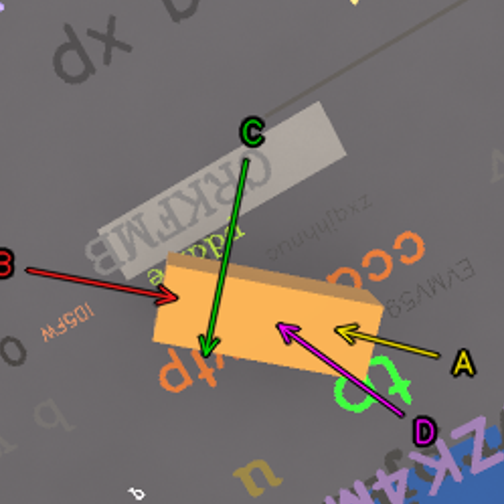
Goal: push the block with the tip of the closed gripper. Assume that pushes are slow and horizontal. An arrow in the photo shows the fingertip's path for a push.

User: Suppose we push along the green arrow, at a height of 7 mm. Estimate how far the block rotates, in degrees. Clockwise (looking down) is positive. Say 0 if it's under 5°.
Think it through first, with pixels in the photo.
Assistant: The push goes from (246, 160) to (205, 354).
In the photo, it goes mostly down.
The center of mass is at (263, 314).
The push's line passes left of the center of mass.
Pushing down, left of the center of mass, turns it counterclockwise.
Answer: -50
